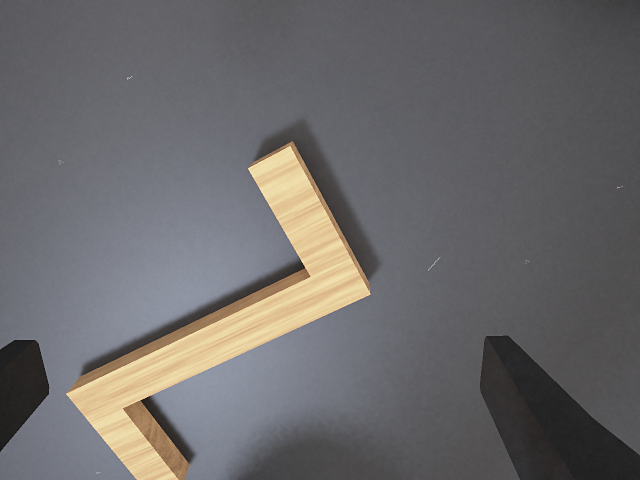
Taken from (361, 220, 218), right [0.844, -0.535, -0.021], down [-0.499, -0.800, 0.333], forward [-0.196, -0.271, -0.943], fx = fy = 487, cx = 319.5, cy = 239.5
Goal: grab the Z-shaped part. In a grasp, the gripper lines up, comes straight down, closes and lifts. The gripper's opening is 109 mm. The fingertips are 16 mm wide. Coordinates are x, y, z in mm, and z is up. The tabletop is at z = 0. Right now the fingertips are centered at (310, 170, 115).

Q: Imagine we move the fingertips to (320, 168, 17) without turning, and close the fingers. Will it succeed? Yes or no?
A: No
